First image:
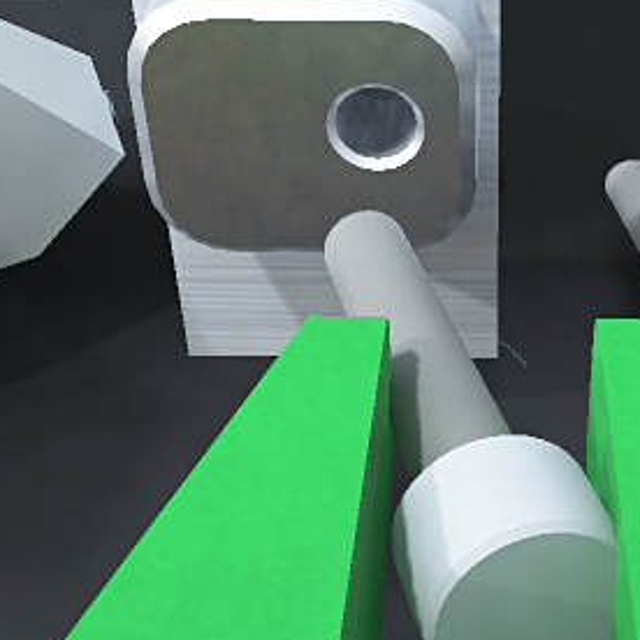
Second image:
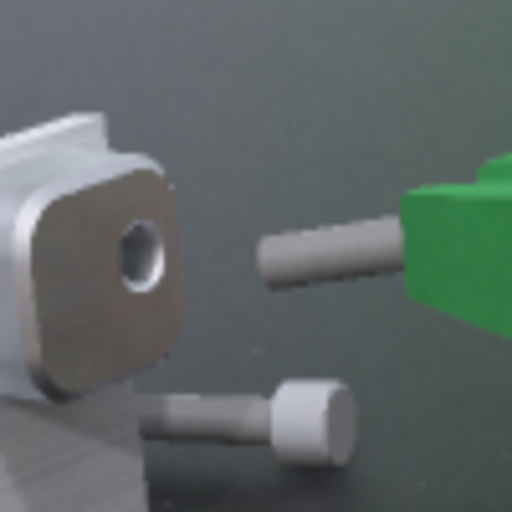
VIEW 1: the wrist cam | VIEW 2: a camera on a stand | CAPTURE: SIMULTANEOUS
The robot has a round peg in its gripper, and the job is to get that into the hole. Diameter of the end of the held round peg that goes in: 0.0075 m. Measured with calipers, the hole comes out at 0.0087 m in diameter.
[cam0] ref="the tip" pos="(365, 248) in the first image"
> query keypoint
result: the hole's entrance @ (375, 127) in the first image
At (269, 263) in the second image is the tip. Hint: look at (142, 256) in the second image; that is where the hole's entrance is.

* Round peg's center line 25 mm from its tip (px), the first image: (431, 390)
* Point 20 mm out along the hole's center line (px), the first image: (358, 234)
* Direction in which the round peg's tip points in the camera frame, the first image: [-0.26, -0.42, 0.87]
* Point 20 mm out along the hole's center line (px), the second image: (249, 266)
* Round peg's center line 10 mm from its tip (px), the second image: (333, 254)
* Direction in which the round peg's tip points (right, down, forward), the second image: [-0.92, 0.05, 0.39]
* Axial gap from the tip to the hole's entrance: 23 mm
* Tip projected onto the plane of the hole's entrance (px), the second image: (145, 251)
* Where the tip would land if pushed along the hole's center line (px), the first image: (383, 123)

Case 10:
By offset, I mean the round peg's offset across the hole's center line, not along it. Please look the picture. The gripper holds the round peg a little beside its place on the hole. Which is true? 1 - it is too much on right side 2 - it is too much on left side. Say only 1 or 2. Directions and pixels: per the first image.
1

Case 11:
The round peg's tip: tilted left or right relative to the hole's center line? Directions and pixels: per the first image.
Left

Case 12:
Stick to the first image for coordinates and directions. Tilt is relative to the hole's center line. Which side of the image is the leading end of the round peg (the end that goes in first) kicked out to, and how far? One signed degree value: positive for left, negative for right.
15°

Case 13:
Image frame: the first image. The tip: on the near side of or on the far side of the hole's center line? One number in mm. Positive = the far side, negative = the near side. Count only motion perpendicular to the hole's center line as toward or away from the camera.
-1

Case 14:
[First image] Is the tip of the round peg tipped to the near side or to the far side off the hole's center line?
Far side

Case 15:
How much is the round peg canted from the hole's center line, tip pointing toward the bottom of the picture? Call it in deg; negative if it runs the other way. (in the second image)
13

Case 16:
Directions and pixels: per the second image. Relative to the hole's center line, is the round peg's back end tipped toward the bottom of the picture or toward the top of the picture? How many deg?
13° up
